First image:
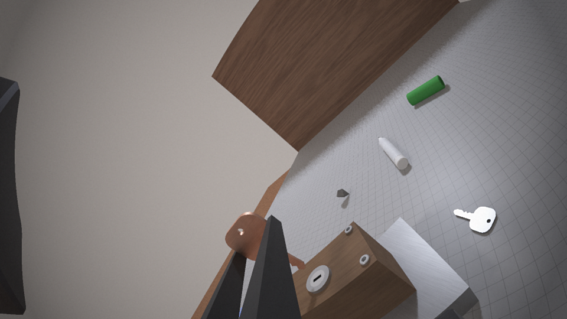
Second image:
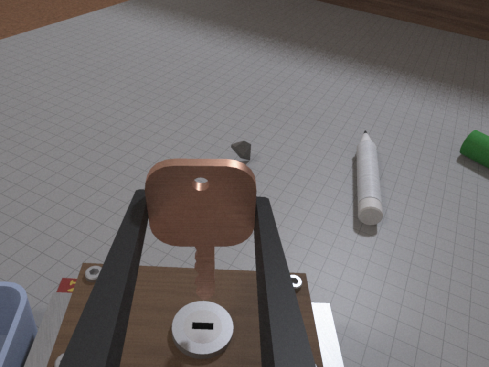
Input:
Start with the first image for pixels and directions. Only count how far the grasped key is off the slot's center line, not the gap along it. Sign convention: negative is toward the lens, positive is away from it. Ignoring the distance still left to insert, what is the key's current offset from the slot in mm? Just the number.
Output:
2.5
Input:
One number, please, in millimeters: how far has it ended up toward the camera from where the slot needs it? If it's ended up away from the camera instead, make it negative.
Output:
-2.5 mm
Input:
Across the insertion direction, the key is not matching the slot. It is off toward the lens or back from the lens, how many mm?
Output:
Back from the lens, 2.5 mm.
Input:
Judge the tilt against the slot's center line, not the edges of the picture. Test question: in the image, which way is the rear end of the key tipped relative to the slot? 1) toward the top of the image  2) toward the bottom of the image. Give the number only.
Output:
2
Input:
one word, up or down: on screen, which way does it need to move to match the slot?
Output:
down
